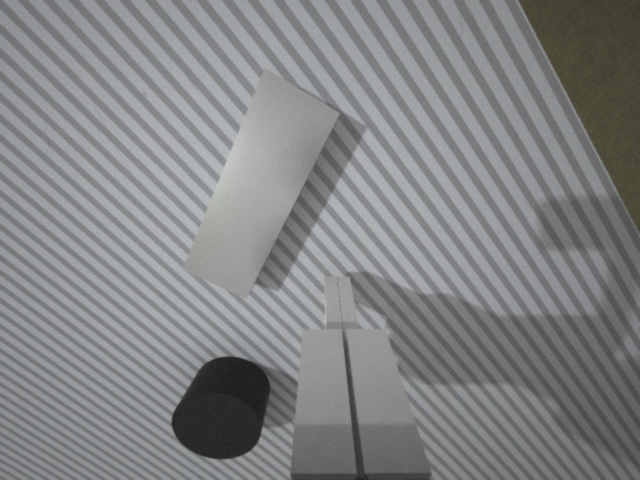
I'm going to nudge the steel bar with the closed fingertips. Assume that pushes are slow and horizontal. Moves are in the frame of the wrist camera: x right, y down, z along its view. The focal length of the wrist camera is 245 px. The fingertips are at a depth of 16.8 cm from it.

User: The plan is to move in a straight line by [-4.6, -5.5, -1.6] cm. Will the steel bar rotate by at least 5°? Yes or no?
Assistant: No

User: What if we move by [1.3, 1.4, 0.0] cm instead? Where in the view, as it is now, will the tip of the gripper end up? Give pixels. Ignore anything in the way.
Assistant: [355, 309]

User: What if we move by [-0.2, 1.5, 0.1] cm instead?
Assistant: [333, 309]

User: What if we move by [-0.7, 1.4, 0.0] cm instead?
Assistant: [326, 308]

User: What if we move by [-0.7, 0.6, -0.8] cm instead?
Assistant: [326, 300]

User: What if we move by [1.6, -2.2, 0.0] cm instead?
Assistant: [360, 256]
